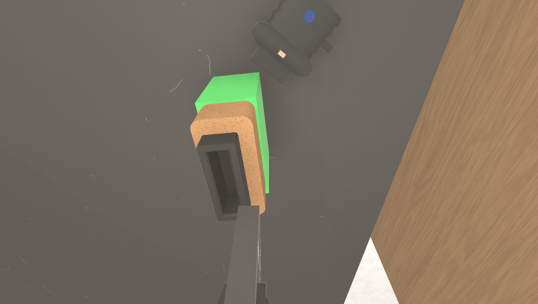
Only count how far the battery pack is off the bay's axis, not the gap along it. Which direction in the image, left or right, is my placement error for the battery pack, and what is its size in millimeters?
Right, 19 mm
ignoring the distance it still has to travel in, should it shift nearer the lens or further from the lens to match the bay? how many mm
nearer the lens, 19 mm
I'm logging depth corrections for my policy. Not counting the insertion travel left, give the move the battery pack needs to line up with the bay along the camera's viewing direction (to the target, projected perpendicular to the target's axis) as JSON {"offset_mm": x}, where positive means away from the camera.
{"offset_mm": -19}
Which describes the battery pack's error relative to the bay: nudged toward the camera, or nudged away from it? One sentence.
It's nudged away from the camera.
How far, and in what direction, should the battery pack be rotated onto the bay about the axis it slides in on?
6 degrees counterclockwise
